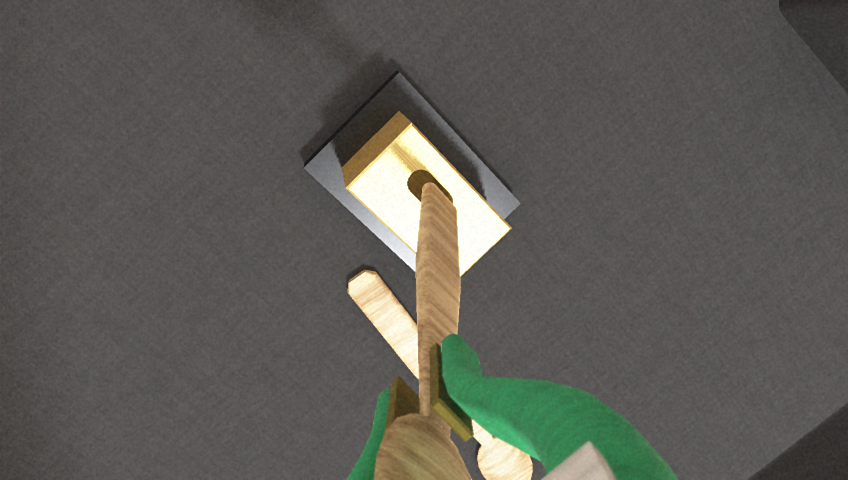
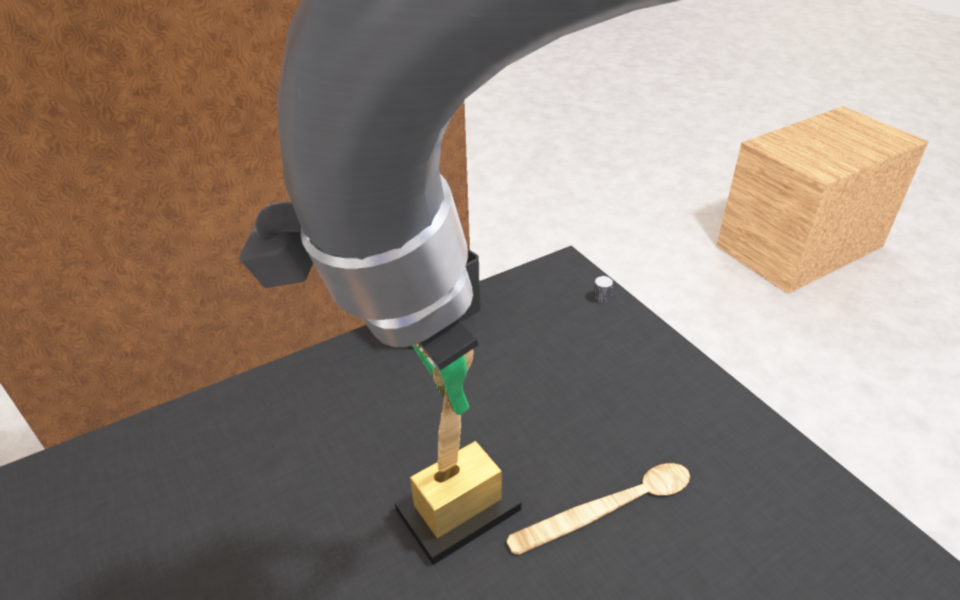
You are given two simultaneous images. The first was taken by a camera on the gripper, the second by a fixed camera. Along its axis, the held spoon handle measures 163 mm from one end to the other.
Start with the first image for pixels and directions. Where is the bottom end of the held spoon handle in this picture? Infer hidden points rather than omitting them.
(439, 196)
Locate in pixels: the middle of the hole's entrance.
(430, 193)
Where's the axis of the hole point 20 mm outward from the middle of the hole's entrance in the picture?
(440, 207)
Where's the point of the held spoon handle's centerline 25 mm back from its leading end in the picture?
(439, 223)
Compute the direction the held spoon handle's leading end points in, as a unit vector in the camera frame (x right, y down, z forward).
[0.02, -0.42, 0.91]
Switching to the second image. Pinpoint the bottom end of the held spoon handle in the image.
(447, 466)
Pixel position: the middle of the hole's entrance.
(446, 473)
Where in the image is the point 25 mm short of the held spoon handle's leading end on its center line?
(448, 452)
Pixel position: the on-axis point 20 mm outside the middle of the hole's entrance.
(445, 456)
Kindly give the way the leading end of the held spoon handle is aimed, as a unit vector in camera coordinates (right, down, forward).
[-0.06, 0.61, 0.79]
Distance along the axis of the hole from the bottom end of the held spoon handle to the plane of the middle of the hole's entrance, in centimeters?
0.45 cm
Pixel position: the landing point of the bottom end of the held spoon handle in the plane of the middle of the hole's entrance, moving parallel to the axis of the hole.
(448, 470)
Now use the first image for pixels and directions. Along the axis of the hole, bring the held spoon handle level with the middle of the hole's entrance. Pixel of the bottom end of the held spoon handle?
(437, 193)
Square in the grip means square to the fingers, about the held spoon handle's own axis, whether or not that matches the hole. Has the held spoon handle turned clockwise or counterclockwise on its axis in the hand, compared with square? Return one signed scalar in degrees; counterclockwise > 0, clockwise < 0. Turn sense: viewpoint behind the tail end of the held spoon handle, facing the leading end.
0
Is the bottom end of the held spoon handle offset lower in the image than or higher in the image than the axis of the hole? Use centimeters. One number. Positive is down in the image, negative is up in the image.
0.03
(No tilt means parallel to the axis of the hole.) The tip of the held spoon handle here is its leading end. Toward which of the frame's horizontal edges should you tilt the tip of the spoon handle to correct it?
Toward the bottom edge
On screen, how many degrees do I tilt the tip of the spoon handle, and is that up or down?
7°, down
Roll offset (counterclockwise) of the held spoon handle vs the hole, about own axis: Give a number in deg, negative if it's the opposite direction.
-2
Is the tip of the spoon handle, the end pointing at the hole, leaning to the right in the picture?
Yes
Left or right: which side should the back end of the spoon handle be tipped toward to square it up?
Right
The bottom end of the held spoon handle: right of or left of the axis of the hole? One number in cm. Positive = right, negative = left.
0.27
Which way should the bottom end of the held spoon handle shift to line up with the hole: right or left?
left
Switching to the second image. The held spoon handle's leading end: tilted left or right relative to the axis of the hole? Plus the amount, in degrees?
3° left
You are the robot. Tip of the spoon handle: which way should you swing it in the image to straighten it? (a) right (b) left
a
